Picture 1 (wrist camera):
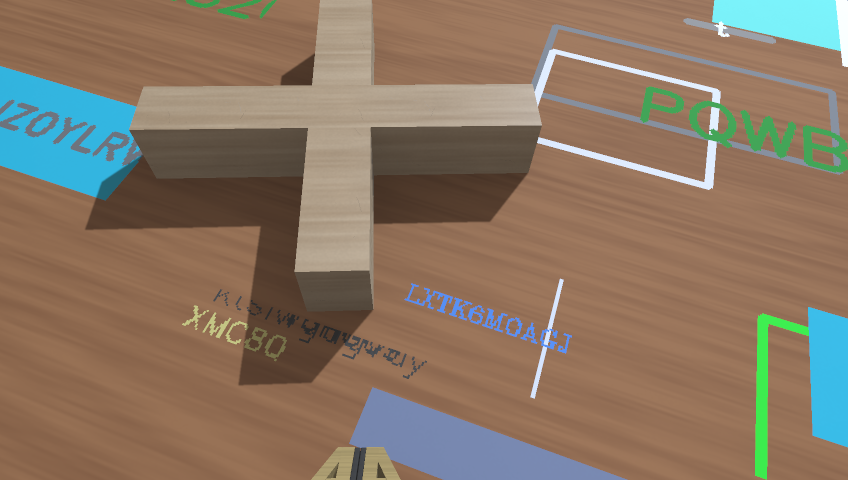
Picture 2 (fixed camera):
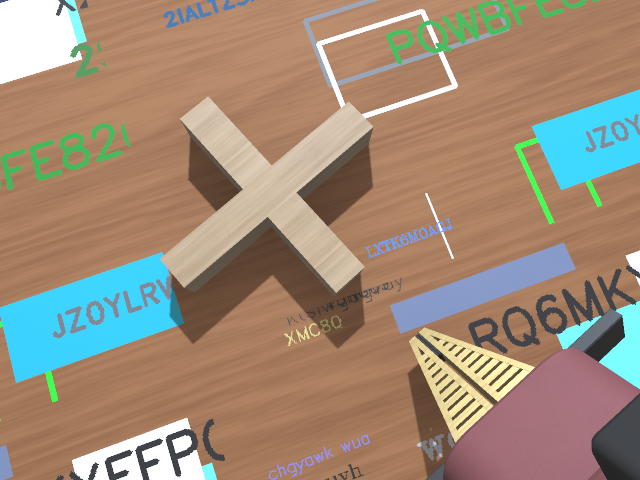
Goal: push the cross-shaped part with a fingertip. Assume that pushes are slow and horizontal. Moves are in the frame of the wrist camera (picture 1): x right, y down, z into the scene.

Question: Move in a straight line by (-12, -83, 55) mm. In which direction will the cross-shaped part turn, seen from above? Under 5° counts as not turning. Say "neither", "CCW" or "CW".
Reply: neither
